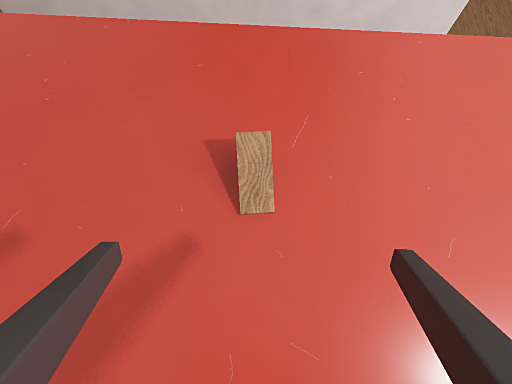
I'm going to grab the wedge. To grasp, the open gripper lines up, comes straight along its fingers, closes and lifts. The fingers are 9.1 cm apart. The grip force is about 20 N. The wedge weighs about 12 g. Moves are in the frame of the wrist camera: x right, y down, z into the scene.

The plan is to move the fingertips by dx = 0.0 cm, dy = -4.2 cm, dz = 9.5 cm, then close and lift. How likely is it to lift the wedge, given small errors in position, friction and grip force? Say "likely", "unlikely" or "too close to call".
unlikely
